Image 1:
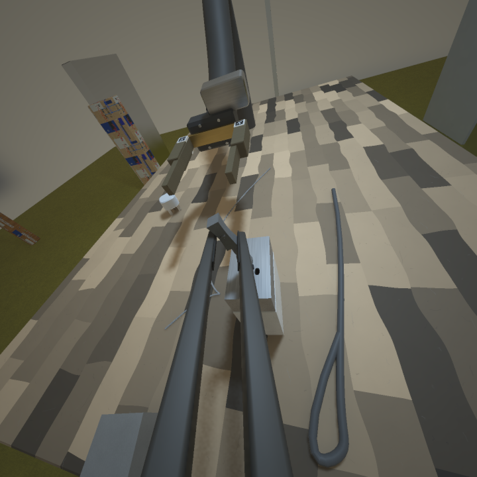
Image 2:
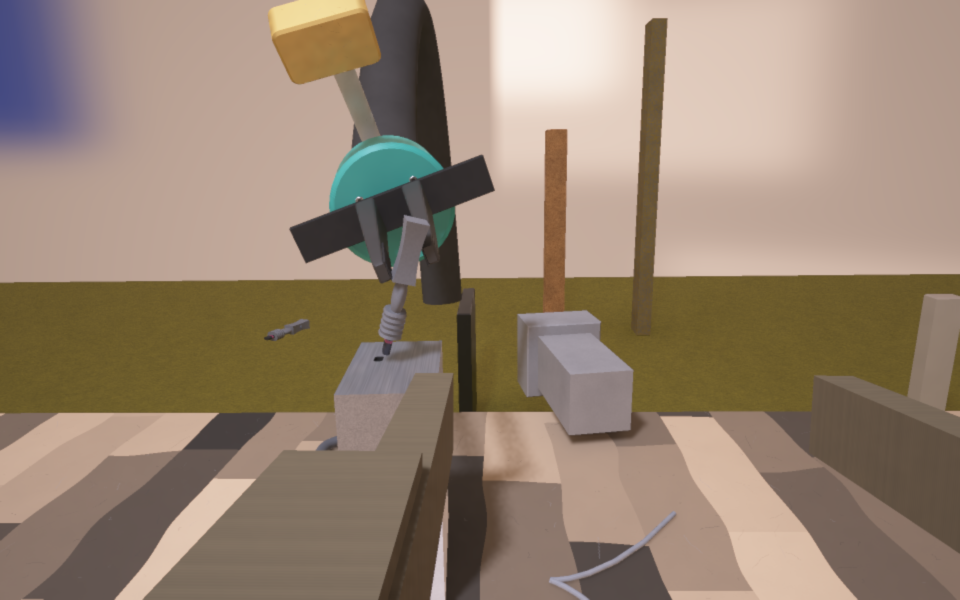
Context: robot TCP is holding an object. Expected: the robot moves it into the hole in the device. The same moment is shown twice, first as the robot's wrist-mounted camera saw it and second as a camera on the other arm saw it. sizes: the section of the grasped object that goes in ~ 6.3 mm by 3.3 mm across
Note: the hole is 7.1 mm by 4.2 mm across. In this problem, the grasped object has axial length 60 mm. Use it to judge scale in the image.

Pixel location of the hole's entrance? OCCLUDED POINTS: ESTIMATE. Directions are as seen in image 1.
(257, 271)
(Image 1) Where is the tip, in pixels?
(252, 267)
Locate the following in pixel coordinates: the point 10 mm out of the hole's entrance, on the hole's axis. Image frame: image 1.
(254, 265)
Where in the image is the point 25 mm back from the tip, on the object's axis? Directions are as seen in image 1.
(237, 250)
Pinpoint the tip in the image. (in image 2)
(385, 352)
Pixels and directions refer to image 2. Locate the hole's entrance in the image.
(378, 358)
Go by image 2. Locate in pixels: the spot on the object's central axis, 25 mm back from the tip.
(398, 299)
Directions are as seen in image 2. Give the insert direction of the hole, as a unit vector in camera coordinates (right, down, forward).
[0.01, 0.97, 0.24]
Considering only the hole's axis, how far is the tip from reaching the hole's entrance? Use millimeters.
3.6 mm
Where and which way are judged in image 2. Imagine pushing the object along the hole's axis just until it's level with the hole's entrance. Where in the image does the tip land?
(386, 360)
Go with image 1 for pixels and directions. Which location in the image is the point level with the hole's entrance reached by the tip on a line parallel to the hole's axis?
(253, 269)
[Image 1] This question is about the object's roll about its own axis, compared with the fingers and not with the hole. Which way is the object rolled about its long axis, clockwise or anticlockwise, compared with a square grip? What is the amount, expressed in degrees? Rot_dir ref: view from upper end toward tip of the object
Can't tell exactly from this view: somewhere between 15° clockwise and 23° anticlockwise. A closer look or another angle would help.
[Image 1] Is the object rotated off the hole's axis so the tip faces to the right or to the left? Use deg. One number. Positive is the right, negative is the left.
+14
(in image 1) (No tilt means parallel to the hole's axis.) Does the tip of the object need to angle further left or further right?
Further left
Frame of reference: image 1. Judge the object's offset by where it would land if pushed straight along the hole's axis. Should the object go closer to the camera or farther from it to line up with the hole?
Closer
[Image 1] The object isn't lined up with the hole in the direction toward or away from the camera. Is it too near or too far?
Too far
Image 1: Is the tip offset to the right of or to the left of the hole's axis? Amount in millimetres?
Left, 2.6 mm
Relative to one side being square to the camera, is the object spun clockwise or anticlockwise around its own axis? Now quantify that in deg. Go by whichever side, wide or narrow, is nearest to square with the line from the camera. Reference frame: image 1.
Unclear from this view: probably between 57° clockwise and 18° clockwise. A closer look or another angle would help.
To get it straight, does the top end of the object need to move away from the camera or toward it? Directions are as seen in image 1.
Toward
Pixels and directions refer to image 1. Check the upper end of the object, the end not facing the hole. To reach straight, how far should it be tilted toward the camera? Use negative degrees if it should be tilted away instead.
8°
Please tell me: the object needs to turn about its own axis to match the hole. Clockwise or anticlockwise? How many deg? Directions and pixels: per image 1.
Hard to tell from this view: probably between 35° clockwise and 3° anticlockwise. I'd look again from closer, or from another side.
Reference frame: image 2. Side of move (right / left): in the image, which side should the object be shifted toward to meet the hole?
Left
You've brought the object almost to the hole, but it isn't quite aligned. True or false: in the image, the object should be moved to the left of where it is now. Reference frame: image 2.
True
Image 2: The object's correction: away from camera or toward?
Away from the camera.
